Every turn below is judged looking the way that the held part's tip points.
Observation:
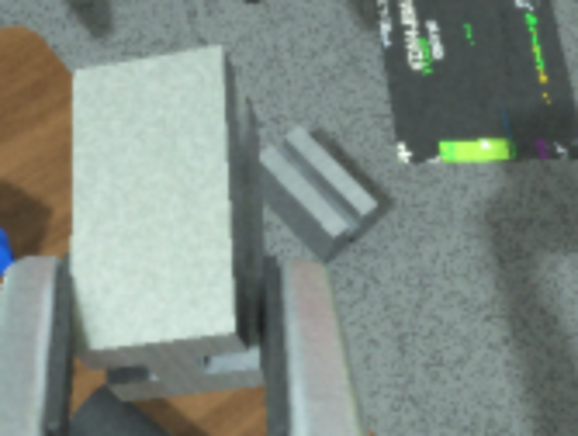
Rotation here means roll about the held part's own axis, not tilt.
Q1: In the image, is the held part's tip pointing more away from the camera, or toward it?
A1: Away

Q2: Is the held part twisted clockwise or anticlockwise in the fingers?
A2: Anticlockwise
